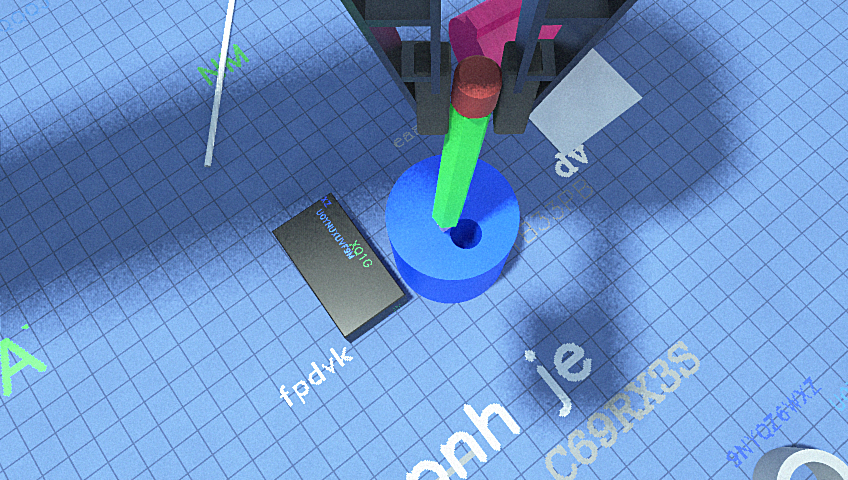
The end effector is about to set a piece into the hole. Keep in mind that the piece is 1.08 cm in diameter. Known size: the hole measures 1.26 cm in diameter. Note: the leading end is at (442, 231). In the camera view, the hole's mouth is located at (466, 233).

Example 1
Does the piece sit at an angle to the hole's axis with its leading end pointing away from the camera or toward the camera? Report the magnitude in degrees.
1° toward
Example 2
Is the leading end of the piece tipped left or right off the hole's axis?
left
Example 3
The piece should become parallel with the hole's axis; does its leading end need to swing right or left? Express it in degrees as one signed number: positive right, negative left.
3
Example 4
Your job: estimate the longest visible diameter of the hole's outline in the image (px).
32
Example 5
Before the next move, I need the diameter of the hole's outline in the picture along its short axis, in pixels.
30
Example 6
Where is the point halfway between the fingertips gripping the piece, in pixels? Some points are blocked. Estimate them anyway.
(470, 120)
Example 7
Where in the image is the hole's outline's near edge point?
(464, 249)
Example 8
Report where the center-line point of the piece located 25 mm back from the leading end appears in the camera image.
(448, 208)
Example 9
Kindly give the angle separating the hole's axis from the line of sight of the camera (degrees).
18
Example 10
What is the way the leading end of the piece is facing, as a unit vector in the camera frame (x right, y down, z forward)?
[-0.05, 0.30, 0.95]
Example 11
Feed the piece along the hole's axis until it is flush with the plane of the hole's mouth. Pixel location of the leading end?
(442, 232)
